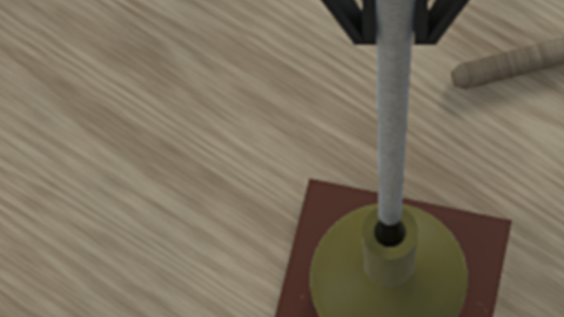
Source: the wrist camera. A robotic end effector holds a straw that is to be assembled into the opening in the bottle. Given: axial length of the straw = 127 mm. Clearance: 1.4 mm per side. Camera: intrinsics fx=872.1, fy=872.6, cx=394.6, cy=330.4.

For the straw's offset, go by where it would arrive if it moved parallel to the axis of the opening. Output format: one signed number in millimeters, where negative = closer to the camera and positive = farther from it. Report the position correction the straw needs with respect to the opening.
-4
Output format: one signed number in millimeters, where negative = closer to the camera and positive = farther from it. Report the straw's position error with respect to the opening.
4
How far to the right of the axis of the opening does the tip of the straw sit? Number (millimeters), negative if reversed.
0
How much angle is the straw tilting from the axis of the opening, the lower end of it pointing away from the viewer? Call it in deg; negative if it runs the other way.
0
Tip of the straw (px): [390, 214]
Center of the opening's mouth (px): [390, 231]
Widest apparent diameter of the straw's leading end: 23 px
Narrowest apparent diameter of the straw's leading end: 22 px
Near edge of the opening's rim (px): [389, 247]
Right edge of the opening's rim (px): [406, 232]
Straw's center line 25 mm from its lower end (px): [390, 180]
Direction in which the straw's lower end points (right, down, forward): [-0.01, 0.20, 0.98]
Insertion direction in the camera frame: [-0.01, 0.20, 0.98]
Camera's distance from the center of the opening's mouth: 24.3 cm
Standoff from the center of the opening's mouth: 3 mm
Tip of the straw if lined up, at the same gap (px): [390, 228]
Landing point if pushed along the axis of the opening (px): [390, 217]
